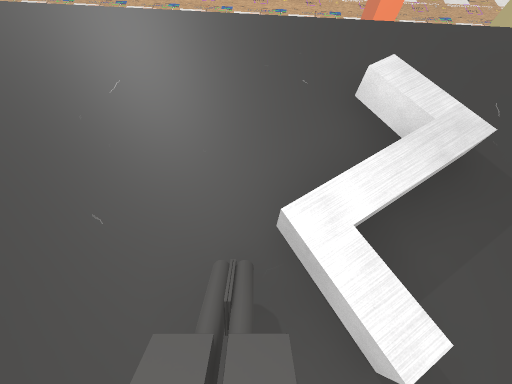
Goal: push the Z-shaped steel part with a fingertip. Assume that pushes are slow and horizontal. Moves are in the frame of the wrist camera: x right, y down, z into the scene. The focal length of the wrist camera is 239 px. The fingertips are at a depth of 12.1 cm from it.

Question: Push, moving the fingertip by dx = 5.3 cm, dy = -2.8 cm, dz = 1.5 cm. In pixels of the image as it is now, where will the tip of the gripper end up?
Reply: (329, 215)

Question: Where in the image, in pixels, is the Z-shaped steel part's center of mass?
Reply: (387, 177)

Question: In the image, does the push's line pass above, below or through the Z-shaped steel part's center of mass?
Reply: Through it

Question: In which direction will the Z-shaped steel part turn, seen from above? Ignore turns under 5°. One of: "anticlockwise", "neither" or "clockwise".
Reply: neither

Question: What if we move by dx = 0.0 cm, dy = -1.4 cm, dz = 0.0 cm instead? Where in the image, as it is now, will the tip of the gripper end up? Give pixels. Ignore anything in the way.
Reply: (233, 245)

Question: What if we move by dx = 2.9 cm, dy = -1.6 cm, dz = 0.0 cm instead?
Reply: (291, 241)

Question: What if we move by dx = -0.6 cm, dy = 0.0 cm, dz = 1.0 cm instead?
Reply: (224, 267)
